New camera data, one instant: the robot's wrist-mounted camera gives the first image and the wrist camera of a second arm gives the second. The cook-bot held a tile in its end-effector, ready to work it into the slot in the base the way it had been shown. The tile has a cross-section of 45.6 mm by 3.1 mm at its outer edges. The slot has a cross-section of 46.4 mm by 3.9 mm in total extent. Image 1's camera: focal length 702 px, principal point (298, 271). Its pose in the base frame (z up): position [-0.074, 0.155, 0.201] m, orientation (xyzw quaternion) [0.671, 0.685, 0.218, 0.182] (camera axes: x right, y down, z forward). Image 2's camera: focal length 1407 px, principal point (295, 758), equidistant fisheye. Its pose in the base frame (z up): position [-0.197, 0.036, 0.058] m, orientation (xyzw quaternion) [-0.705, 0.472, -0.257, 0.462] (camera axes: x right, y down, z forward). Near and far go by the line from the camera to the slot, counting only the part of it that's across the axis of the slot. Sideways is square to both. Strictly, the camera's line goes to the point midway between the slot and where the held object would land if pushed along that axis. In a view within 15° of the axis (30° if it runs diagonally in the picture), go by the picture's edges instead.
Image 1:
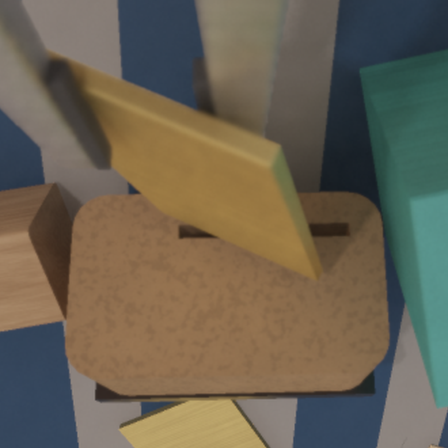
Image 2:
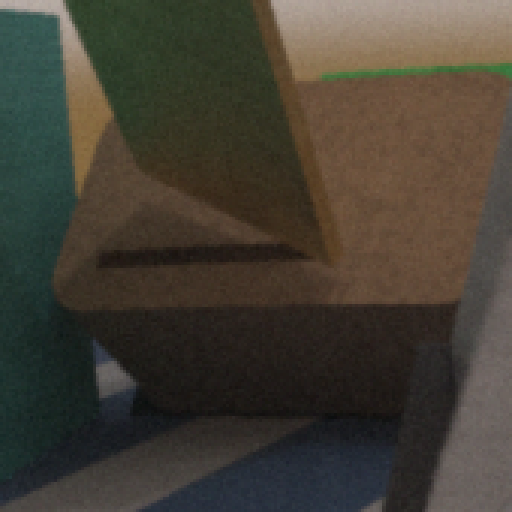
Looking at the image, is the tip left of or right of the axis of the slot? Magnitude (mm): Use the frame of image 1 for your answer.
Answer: 6 mm left
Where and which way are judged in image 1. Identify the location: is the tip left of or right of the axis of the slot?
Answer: left
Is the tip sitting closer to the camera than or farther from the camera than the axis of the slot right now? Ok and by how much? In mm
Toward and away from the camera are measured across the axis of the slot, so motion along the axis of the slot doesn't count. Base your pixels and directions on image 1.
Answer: 4 mm closer
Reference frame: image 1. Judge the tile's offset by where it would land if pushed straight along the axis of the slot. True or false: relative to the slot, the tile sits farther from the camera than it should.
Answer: False
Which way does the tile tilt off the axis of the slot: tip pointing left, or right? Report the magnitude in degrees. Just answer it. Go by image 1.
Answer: 8.0 deg right
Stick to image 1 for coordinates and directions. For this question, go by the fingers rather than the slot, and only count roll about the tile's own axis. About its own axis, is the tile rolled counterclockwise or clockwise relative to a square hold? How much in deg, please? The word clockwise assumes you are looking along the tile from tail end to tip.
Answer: 26.3 deg clockwise
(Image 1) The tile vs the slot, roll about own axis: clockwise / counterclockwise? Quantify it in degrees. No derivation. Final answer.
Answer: 26.7 deg clockwise
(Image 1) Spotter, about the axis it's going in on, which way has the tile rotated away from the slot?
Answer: Clockwise
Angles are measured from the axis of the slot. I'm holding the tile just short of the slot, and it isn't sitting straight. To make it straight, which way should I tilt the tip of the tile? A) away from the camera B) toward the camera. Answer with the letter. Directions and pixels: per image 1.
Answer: B
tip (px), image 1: (241, 240)
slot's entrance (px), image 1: (264, 230)
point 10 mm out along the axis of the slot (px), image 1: (264, 217)
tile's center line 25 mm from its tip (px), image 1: (221, 216)
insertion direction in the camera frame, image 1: [-0.04, 0.28, 0.96]
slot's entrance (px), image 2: (212, 254)
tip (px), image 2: (236, 210)
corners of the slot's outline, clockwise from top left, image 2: (101, 251), (338, 240), (333, 259), (95, 269)
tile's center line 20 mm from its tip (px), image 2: (207, 130)
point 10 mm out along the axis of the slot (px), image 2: (188, 222)
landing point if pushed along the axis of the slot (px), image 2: (250, 230)
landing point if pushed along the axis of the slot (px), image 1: (242, 247)
